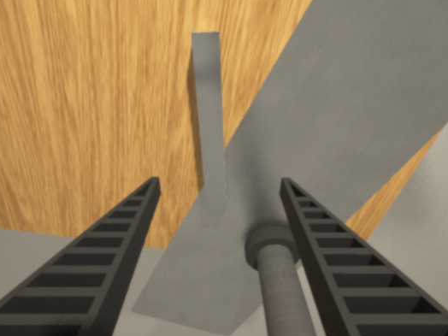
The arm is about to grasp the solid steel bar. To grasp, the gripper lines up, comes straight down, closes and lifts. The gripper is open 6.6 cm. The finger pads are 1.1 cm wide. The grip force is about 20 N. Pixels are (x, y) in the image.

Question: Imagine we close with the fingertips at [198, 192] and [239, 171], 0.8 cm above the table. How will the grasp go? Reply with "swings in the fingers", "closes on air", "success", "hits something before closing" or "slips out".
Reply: swings in the fingers
